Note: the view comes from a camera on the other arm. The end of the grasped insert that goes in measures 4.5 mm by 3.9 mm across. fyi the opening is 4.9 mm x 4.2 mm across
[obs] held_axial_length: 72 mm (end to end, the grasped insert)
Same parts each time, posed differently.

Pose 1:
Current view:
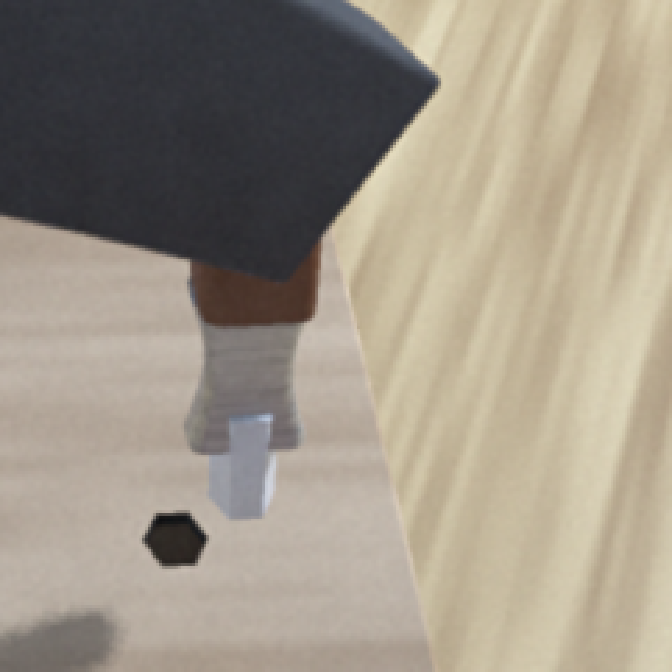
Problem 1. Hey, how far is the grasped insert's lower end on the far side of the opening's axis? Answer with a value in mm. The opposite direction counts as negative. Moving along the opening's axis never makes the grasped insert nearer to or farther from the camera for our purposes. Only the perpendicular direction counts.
-1.9
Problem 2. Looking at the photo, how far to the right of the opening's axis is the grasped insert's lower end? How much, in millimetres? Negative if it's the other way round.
+4.3
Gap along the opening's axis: 9.8 mm

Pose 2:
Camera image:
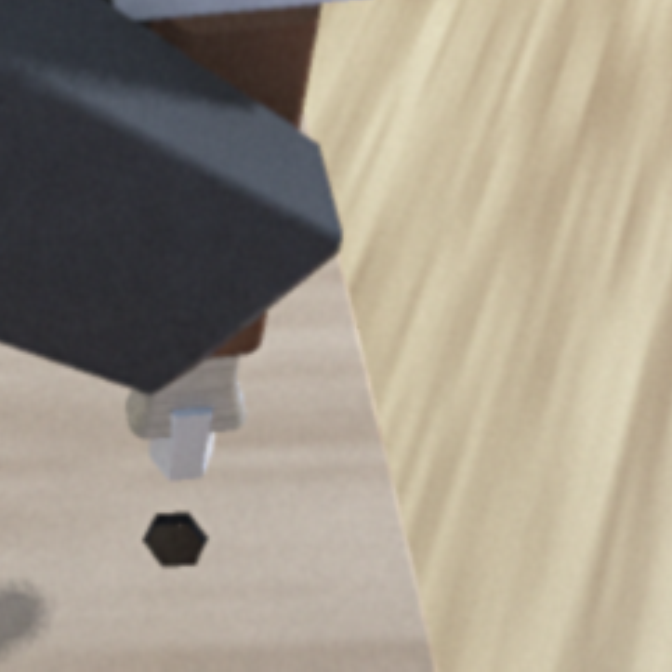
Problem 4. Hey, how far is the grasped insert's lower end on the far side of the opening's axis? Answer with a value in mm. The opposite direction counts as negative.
0.0
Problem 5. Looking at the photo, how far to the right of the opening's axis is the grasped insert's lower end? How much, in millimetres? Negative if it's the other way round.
0.0
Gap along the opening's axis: 10.8 mm
